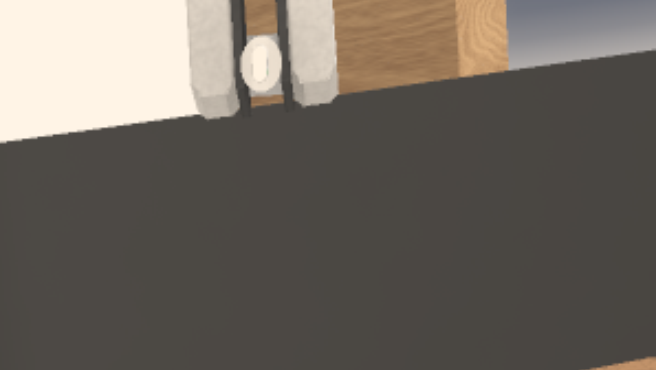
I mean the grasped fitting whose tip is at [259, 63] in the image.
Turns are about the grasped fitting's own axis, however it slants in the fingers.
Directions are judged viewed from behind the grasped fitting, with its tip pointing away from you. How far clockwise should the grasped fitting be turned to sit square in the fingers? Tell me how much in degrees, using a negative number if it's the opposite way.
4
